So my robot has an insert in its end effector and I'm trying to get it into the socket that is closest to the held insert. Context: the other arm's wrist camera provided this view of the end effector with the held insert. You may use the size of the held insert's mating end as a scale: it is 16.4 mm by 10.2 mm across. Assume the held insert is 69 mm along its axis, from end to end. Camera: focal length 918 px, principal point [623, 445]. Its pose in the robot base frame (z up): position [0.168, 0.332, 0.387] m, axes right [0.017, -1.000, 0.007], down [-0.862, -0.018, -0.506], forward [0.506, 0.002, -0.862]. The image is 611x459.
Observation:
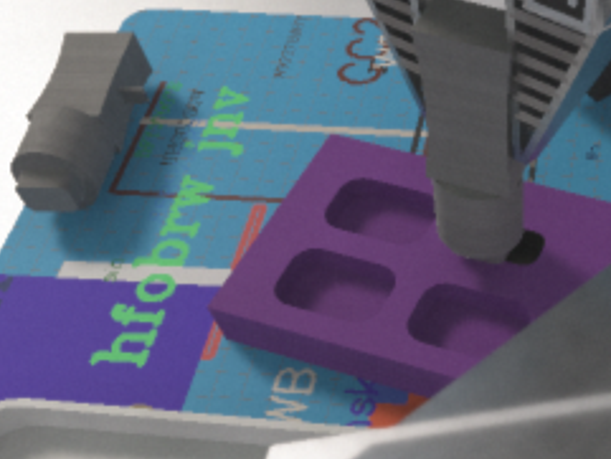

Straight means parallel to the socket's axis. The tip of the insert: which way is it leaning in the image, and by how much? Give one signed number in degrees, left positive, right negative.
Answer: 6°
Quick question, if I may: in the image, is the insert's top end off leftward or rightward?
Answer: It is off 6° rightward.
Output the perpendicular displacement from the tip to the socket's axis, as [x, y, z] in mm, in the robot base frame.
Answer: [3.0, -7.7, 0.0]
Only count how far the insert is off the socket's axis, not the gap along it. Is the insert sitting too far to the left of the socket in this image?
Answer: Yes
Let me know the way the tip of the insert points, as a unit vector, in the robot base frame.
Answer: [-0.05, 0.09, -0.99]
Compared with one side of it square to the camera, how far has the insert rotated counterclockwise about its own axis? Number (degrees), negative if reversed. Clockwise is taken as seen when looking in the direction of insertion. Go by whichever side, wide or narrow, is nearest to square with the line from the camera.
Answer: -20
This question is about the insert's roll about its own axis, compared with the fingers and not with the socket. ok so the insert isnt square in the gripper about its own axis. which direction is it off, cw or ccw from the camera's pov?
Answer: ccw
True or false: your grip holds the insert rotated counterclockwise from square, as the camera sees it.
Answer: True
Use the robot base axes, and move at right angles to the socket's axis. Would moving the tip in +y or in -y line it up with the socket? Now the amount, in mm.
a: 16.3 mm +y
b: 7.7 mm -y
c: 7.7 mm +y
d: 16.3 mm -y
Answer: b
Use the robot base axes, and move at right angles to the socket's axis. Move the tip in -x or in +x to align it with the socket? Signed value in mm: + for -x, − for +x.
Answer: -3.0
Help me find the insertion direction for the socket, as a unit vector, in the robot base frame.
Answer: [0.00, 0.00, -1.00]
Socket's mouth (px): [509, 243]
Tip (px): [481, 247]
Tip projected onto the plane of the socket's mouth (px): [481, 250]
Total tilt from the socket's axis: 6°
